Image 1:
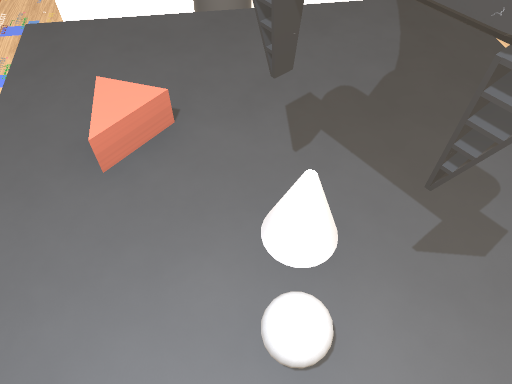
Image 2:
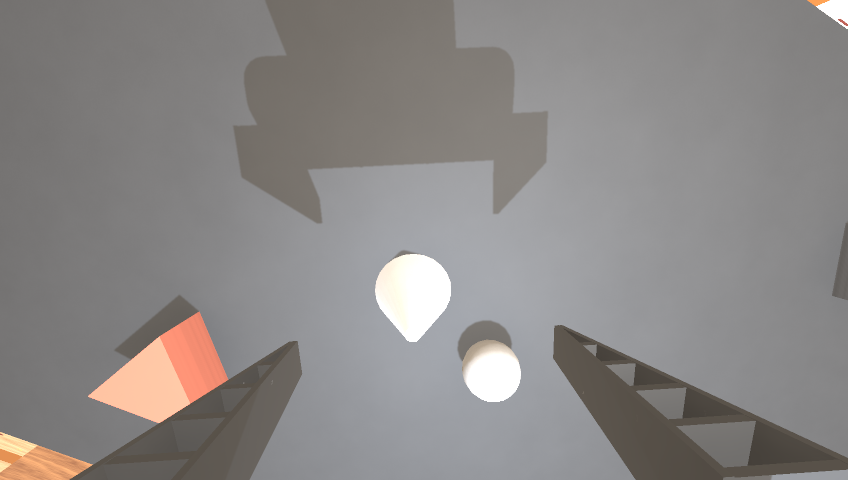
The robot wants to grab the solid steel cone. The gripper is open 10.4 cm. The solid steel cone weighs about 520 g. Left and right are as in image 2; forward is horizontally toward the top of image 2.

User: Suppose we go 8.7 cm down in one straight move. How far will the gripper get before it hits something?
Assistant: All the way
